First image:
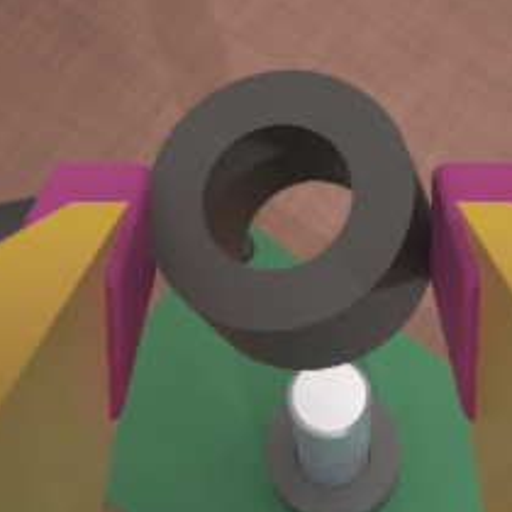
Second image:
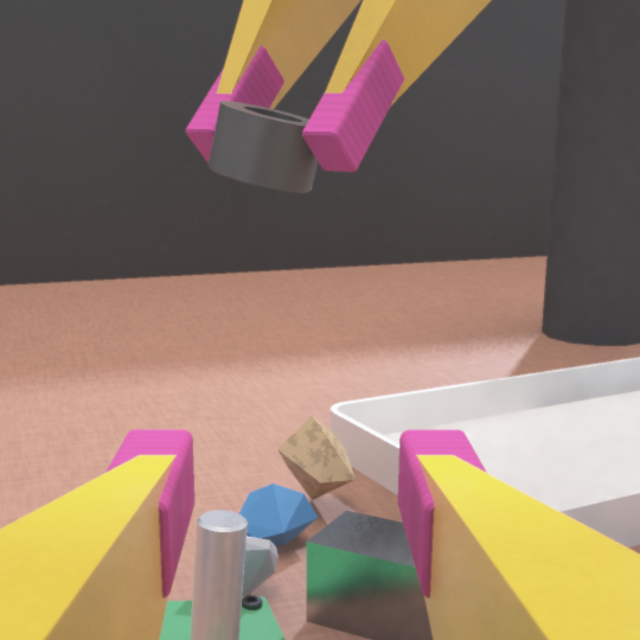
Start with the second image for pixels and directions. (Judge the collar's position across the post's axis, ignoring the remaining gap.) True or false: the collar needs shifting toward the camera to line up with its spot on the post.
True
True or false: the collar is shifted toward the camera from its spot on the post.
False
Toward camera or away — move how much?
3.0 mm toward the camera.
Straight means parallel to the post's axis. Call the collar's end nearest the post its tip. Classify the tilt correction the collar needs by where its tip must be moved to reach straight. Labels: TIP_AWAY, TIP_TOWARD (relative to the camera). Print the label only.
TIP_TOWARD
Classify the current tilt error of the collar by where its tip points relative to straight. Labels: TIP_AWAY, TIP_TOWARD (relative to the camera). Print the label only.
TIP_AWAY
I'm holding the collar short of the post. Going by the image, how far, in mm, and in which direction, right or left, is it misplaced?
3.2 mm, right
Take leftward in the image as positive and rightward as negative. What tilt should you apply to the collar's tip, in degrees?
-8.2°
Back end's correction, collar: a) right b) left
b
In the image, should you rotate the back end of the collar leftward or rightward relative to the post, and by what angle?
Leftward, 8.2°
